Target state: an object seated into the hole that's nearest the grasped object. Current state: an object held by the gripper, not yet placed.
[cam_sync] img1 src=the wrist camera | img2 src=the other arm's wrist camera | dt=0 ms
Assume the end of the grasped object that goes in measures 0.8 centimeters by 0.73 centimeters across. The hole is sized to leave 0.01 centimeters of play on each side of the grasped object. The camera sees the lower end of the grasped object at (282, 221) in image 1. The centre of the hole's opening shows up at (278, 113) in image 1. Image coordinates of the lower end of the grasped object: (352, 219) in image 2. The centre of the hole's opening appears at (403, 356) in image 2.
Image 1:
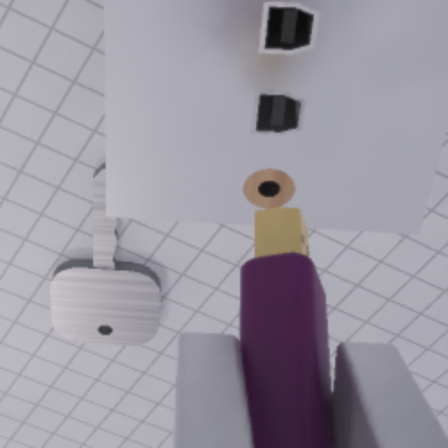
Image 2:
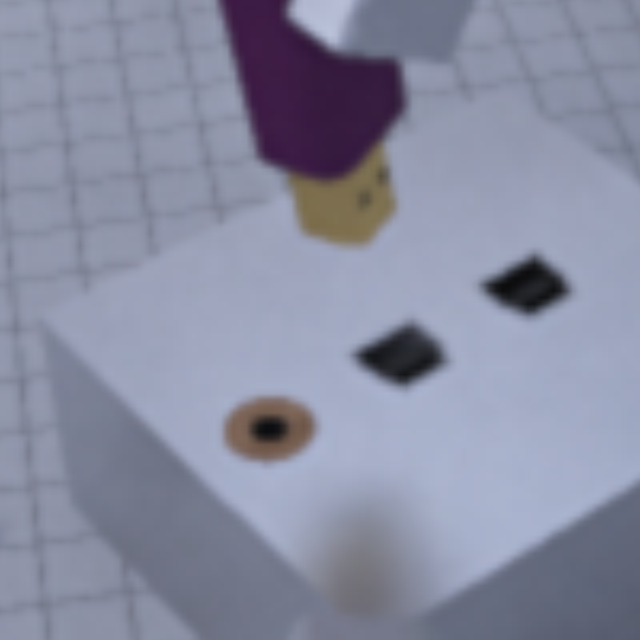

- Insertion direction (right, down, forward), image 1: [0.06, -0.60, 0.80]
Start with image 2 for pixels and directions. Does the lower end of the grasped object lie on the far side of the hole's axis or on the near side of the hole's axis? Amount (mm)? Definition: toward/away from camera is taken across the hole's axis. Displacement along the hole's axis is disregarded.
Near side, 3.5 mm
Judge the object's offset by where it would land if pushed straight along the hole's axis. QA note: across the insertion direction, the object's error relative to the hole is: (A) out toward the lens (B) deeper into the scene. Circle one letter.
A
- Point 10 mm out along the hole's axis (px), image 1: (281, 148)
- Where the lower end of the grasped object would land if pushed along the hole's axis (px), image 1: (276, 139)
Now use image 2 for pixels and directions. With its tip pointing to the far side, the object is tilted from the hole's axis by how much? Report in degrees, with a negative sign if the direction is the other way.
4
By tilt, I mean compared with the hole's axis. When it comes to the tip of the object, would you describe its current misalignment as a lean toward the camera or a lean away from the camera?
Away
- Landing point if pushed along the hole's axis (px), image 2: (361, 380)
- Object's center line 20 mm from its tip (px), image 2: (319, 67)
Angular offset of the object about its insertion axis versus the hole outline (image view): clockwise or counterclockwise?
counterclockwise
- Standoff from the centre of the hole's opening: 22.2 mm
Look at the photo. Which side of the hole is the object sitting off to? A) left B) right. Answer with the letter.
A
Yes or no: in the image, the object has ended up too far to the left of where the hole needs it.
Yes
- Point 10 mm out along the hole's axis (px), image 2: (400, 286)
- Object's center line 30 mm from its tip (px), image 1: (286, 384)
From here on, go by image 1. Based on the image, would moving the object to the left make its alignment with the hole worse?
Yes
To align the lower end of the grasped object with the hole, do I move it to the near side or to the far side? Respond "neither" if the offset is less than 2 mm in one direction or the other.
Near side
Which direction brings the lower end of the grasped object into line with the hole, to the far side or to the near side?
Near side
